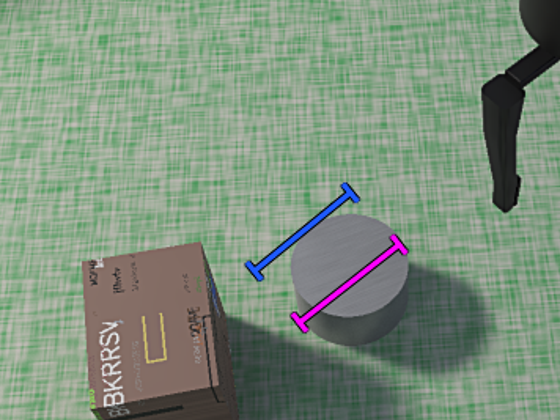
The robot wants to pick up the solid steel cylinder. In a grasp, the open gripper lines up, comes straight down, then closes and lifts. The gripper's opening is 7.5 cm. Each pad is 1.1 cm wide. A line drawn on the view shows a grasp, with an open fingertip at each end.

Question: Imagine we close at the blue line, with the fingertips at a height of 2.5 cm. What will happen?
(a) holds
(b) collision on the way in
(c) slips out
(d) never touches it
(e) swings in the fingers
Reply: d
